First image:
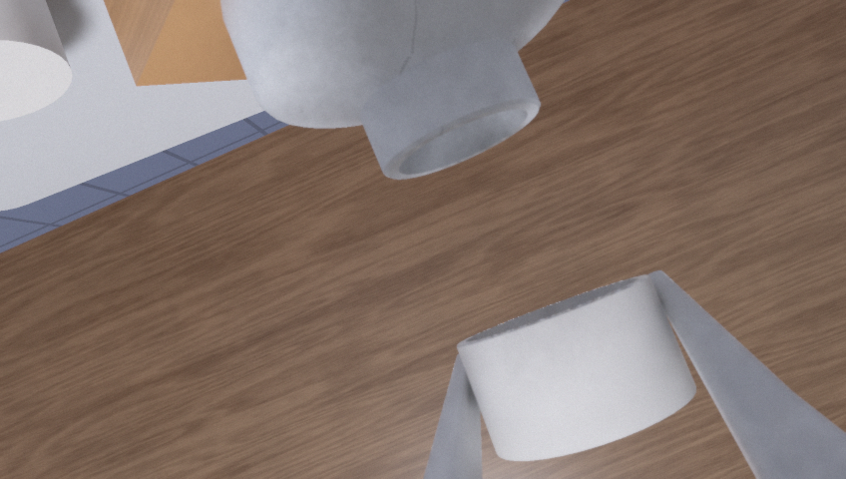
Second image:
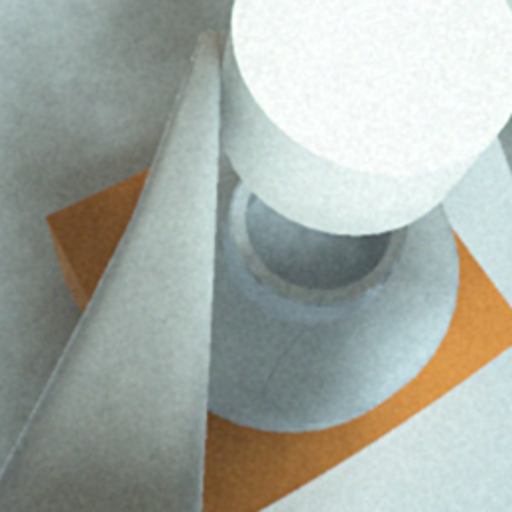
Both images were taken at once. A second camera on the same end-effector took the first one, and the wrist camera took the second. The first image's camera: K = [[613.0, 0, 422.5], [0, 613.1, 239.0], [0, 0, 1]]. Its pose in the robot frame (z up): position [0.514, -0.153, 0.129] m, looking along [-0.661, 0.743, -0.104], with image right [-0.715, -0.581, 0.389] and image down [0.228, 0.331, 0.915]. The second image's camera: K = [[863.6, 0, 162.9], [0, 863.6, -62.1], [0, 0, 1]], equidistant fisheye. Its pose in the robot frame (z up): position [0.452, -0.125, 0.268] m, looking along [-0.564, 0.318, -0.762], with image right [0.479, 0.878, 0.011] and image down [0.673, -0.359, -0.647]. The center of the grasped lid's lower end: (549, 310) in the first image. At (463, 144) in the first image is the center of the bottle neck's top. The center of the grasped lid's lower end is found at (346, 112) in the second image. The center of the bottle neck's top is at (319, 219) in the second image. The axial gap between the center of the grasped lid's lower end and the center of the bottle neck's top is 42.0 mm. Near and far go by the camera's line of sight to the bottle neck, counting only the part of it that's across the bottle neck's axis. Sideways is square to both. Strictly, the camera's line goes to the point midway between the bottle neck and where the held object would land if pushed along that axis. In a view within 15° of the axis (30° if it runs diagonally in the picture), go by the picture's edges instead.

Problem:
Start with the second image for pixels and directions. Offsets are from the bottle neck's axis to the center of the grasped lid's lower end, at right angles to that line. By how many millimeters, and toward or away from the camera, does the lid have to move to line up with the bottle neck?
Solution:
1.7 mm toward the camera.
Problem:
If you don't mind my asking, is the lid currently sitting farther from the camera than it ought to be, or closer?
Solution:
farther
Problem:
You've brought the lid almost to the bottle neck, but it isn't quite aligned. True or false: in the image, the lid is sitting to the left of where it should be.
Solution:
True
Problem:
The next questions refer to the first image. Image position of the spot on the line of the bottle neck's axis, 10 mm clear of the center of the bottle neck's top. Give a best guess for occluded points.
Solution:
(480, 183)
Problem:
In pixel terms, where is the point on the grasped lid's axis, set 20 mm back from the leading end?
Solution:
(584, 396)
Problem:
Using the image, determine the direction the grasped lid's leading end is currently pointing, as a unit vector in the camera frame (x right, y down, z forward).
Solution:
[-0.35, -0.93, 0.12]
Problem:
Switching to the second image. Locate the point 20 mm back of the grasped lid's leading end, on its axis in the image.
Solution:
(374, 51)
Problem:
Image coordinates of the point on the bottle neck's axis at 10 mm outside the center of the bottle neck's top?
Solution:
(328, 201)
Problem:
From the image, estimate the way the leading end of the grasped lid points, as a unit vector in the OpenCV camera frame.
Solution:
[-0.04, 0.62, 0.78]
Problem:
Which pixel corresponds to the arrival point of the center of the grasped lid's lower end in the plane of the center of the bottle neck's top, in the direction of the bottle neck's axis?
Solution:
(308, 206)
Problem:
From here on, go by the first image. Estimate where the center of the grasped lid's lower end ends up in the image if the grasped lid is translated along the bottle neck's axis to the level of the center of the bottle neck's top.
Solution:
(475, 141)
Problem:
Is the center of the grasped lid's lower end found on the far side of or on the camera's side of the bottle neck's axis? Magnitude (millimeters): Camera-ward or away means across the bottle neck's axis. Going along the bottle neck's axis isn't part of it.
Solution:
Far side, 2.5 mm
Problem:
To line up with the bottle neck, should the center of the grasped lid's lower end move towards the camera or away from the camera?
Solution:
Towards
